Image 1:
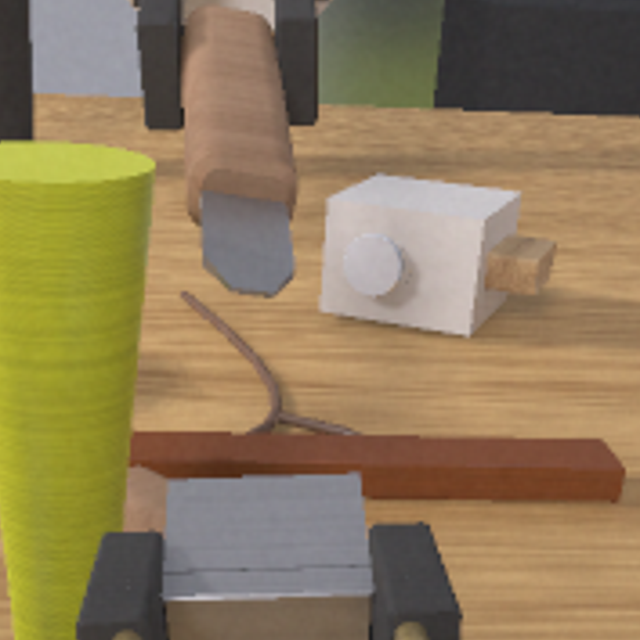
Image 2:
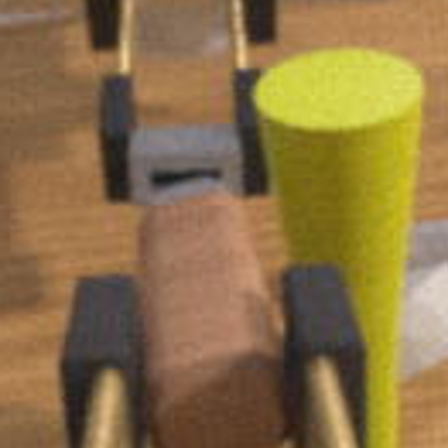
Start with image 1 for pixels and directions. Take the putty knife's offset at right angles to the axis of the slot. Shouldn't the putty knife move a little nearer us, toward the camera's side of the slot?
No
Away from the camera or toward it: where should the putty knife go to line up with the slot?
Away from it
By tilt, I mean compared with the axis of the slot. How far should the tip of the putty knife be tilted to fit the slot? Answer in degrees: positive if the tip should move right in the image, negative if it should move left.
-2°
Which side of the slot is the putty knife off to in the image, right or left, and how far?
Left, 1 mm
